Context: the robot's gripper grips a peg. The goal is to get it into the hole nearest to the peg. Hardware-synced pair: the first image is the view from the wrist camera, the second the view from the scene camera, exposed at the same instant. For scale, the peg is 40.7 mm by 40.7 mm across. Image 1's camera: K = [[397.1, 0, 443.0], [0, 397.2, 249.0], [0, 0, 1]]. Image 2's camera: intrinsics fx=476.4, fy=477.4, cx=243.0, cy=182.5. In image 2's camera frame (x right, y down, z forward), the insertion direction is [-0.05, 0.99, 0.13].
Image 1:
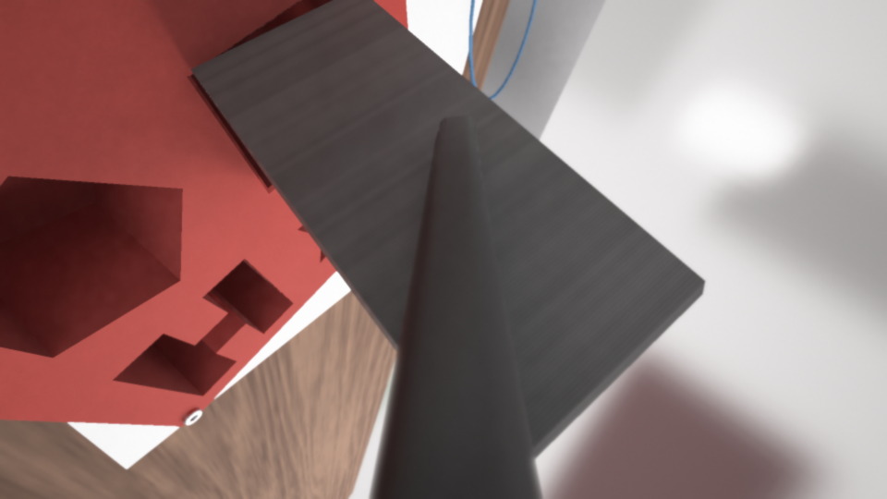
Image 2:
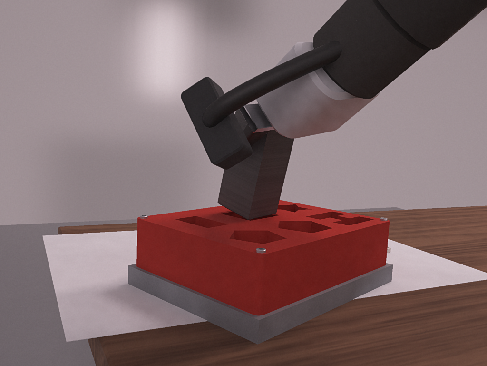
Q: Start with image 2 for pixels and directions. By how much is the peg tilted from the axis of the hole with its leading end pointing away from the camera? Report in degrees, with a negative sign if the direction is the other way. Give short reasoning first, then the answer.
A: If it were straight, the peg would be seen about 80° from end-on
It's seen about 70° from end-on
Its back end leans 80 - 70 = 10° towards the camera, so its leading end points away from the camera
So: 10
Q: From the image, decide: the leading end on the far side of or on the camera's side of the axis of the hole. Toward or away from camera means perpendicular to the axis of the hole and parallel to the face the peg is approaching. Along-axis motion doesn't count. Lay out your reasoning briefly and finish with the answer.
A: Image 2: leading end at (246, 209), hole at (248, 214)
Image 1: leading end at (308, 96), hole at (298, 97)
Let g be the gap along the axis, d the offset away from image 2's camera, and s the offset to the right in image 2
s ≈ -2.1 mm
In image 2 it looks 4.6 mm out along the axis: 0.98 g + 0.19 d = 4.6
In image 1 it looks 1.9 mm out along the axis: 0.74 g + 0.65 d + 0.16 s = 1.9
Solving: g = 5.2 mm, d = -2.4 mm
So: camera's side
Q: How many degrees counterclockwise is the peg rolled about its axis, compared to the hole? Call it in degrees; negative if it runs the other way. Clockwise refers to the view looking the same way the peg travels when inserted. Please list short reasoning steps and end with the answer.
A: Across its leading end, its midline runs from (232, 201) to (261, 216)
Matched to the hole, that would run from (233, 201) to (261, 217)
So it's rolled about 1° counterclockwise
So: 1
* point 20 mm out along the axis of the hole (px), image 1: (352, 132)
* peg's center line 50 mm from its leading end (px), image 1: (424, 225)
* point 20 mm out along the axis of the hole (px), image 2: (249, 193)
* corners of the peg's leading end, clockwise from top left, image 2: (218, 204), (245, 199), (274, 214), (247, 220)
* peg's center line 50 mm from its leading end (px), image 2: (257, 159)
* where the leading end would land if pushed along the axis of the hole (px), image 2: (246, 214)
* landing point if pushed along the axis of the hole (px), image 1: (294, 87)
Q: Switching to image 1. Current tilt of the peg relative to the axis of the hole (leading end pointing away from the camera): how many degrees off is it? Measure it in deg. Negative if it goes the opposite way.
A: 8
